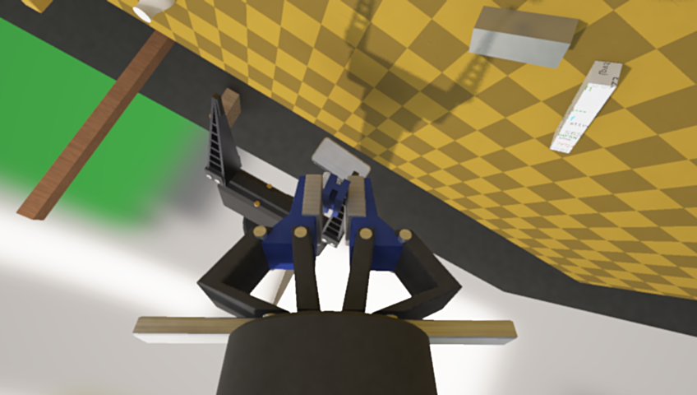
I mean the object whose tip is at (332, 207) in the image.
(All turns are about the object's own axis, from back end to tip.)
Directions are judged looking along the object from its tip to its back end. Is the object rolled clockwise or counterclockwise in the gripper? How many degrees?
Counterclockwise, 21.6°
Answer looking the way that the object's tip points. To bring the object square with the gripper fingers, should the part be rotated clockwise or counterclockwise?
Counterclockwise
